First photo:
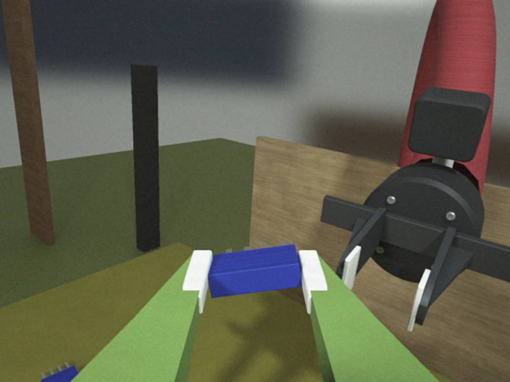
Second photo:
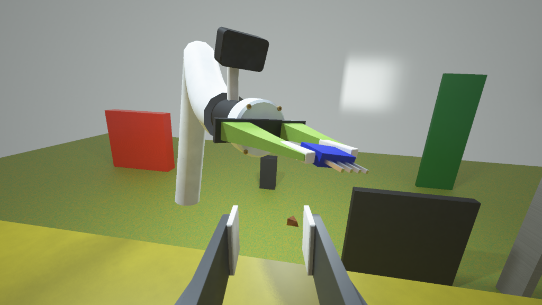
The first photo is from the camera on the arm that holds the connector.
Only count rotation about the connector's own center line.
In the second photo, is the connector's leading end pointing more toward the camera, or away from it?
toward
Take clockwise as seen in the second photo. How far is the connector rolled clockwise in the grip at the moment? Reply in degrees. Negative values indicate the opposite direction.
8
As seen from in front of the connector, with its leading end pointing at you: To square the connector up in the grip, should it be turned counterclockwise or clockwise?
counterclockwise
